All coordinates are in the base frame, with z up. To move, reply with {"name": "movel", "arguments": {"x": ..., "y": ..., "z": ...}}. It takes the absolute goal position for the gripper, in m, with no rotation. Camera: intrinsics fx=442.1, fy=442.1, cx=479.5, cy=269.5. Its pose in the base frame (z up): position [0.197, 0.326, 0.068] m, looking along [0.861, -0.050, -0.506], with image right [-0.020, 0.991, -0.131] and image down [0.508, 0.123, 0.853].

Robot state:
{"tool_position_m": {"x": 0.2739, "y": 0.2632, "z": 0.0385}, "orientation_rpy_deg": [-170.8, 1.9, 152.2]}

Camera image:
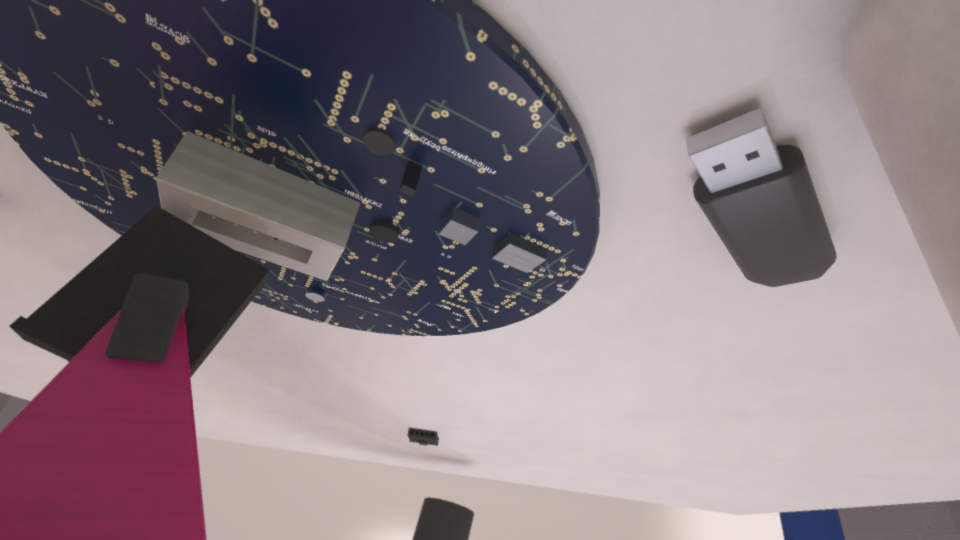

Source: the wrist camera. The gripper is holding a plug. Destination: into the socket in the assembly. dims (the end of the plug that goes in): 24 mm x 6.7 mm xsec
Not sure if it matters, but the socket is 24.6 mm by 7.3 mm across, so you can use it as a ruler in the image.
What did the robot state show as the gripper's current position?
{"x": 0.2739, "y": 0.2632, "z": 0.0385}
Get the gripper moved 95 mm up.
{"name": "movel", "arguments": {"x": 0.2739, "y": 0.2632, "z": 0.1335}}
